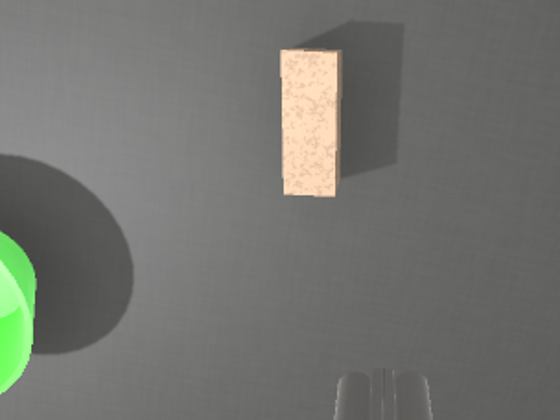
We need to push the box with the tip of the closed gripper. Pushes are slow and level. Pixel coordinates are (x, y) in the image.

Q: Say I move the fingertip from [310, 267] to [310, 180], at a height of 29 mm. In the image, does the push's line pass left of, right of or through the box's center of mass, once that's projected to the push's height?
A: Through it

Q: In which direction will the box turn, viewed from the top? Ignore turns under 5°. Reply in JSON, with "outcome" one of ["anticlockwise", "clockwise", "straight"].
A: {"outcome": "straight"}
